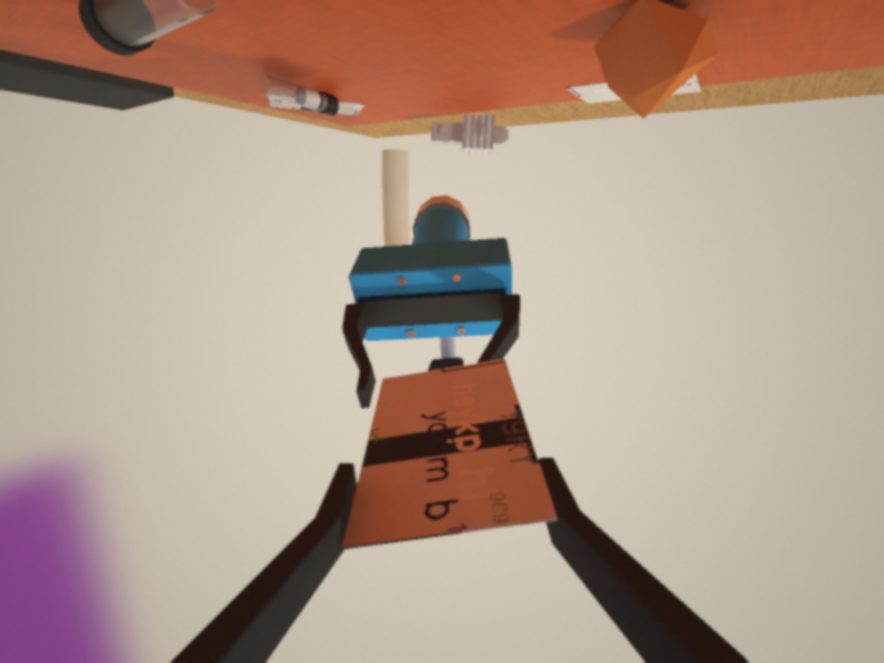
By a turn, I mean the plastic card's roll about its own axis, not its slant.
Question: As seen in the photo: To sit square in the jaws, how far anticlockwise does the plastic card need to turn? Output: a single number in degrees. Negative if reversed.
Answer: -9
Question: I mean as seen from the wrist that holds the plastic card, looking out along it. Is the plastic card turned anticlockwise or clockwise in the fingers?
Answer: anticlockwise
